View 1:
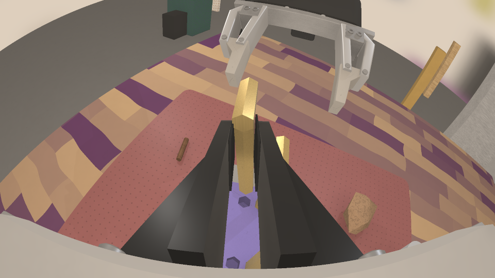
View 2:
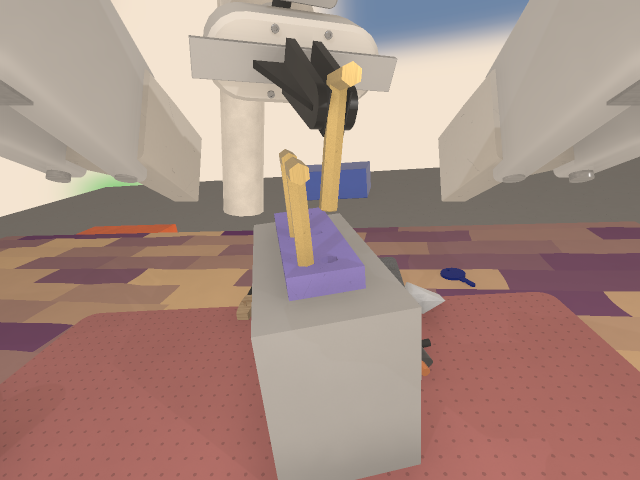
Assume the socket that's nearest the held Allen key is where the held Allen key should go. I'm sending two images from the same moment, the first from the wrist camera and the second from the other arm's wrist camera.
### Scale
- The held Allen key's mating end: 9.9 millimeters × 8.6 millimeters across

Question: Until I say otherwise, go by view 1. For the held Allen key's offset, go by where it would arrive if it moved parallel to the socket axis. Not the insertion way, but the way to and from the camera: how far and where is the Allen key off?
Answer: 3.2 mm too close to the camera
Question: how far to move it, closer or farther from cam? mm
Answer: farther, 3.2 mm
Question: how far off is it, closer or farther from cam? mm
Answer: closer, 3.2 mm
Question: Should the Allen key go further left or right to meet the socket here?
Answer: right
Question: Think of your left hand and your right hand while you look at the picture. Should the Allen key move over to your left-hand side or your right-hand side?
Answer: It should move over to the right-hand side.
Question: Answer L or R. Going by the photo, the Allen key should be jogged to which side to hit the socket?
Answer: R
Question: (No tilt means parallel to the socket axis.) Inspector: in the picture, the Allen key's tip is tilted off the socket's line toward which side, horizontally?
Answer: Right
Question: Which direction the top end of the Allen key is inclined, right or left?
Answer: It is inclined to the left.
